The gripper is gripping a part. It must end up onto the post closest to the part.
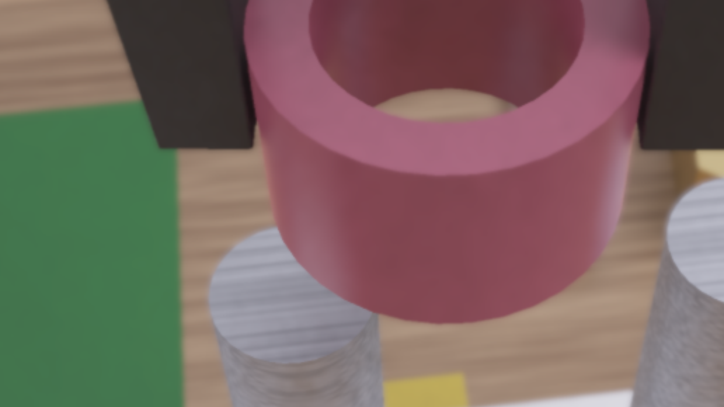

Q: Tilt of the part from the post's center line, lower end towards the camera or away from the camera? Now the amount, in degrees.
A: 0 degrees

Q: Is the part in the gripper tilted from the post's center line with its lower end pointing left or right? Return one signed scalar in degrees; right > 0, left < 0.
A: 0

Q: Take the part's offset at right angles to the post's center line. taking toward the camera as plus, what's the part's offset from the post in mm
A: +2 mm

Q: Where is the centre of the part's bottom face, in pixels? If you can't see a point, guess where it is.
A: x=446, y=178

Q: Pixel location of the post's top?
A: x=292, y=291

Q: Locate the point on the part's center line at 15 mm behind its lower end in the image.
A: x=446, y=31

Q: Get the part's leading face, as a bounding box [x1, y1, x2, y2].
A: [269, 50, 623, 326]

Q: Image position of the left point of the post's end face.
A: x=208, y=297

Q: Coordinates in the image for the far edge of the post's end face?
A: x=290, y=224

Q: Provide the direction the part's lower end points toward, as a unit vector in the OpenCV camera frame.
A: [0.01, 0.59, 0.80]

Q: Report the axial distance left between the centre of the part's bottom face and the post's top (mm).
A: 15 mm

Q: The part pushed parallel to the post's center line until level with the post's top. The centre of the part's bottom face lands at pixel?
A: x=445, y=296
